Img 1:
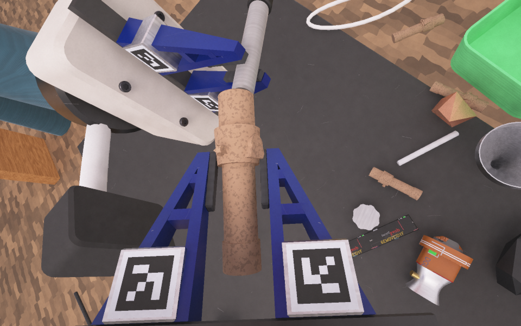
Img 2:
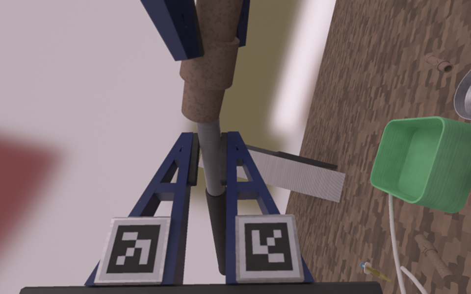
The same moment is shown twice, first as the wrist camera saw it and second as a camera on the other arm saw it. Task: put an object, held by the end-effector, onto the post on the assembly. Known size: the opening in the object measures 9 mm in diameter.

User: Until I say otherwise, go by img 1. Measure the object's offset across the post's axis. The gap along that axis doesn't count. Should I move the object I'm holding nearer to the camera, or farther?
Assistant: I should move it farther.

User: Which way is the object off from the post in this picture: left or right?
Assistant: left

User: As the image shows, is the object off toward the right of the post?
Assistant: No

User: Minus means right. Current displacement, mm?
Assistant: 2.1 mm

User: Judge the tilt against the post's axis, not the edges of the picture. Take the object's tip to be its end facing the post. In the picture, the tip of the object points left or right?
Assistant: left

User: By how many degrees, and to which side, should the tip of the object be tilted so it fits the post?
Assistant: 13° to the right

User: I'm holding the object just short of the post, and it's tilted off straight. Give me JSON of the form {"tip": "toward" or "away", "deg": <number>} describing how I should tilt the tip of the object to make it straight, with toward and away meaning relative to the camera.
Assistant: {"tip": "away", "deg": 8}

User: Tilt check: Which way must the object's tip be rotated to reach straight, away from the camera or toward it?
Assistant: The tip must be rotated 8° away from the camera.

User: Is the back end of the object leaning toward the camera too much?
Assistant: No
